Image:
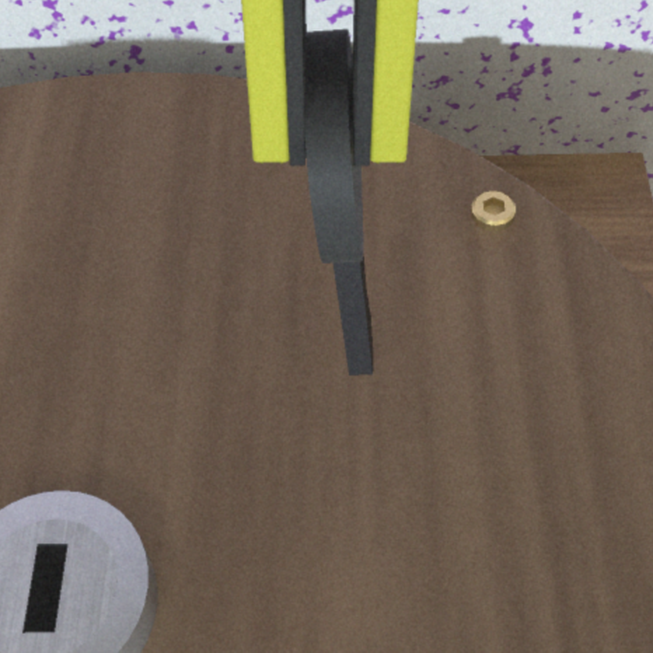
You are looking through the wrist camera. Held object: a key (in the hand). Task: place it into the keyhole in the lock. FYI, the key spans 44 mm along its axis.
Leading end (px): [362, 357]
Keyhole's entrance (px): [45, 587]
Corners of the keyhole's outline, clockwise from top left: [37, 543], [68, 543], [55, 633], [22, 633]
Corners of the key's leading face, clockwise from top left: [350, 349], [373, 347], [373, 366], [350, 367]
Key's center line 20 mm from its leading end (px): [348, 247]
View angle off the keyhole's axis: 24 degrees
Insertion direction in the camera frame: [0.04, 0.60, 0.80]
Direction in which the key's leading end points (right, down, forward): [0.09, 0.64, 0.76]
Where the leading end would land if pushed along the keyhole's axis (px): [362, 363]
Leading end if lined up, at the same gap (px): [43, 583]
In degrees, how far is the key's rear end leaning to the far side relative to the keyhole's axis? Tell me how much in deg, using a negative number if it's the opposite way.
+4
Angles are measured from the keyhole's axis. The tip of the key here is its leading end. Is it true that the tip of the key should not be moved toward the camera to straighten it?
Yes
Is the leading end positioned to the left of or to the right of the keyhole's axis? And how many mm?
Right, 39 mm
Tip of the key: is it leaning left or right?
Right.
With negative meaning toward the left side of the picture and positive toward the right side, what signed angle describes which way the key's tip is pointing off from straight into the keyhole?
+2°
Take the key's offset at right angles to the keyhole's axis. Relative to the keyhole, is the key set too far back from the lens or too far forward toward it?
Too far back from the lens, 14 mm.
